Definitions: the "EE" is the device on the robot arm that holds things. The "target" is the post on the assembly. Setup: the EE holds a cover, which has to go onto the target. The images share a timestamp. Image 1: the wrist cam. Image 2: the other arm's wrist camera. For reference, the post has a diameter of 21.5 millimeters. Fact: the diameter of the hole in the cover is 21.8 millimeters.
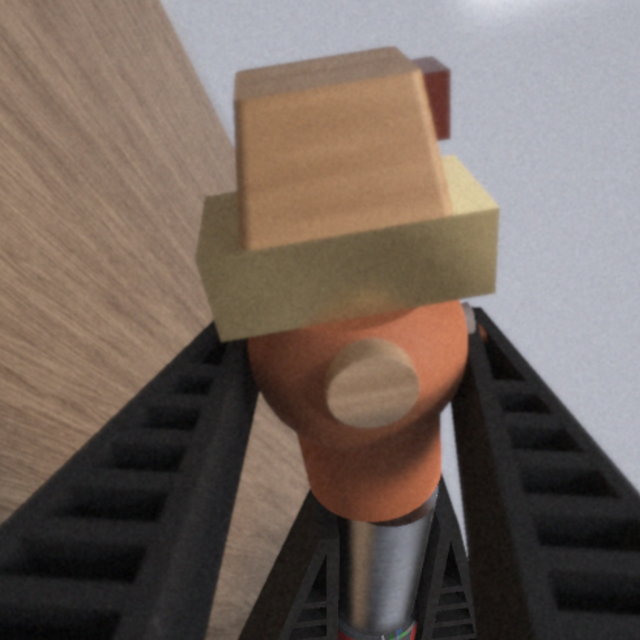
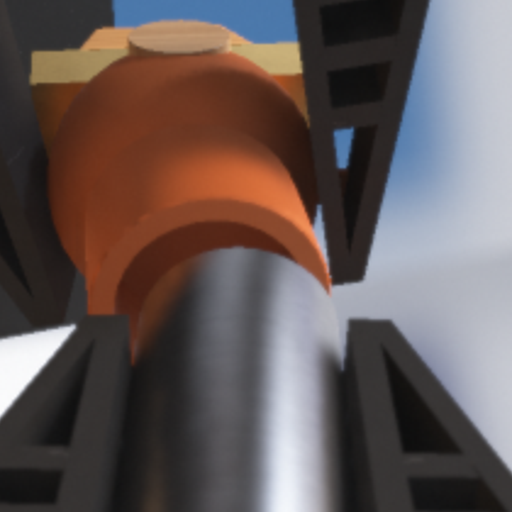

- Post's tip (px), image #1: (386, 482)
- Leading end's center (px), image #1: (373, 465)
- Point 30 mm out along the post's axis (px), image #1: (399, 375)
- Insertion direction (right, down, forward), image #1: [-0.02, 0.78, 0.62]
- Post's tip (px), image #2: (238, 335)
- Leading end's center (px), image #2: (211, 308)
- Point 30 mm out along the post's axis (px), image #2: (240, 203)
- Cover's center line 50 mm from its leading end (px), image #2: (173, 133)
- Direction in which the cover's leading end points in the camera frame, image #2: [0.12, 0.60, -0.79]
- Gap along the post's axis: 5.6 mm
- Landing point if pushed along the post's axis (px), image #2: (209, 337)
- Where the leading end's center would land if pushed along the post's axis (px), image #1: (372, 482)
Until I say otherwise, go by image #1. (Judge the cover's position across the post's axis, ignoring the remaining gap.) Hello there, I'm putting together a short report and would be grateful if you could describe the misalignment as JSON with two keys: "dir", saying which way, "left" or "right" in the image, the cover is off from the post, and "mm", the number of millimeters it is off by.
{"dir": "left", "mm": 3.0}
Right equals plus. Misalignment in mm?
-3.0 mm
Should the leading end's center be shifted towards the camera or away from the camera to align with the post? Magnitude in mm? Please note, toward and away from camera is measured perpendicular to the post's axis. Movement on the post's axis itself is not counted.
Away, 0.5 mm
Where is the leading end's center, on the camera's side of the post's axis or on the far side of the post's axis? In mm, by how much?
Camera's side, 0.5 mm
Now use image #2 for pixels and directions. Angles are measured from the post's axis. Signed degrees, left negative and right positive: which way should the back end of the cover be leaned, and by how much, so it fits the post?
+8.2°
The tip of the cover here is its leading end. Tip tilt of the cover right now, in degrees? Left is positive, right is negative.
-8.2°
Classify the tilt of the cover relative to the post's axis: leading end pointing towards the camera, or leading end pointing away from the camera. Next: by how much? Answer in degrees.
Towards, 1.9°
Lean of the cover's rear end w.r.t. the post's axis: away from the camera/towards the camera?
Away
